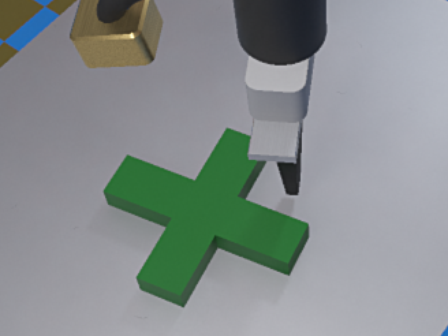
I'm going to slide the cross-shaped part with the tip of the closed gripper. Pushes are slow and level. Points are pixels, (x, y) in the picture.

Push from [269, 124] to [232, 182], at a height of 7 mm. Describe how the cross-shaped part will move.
It slides along with almost no turn.
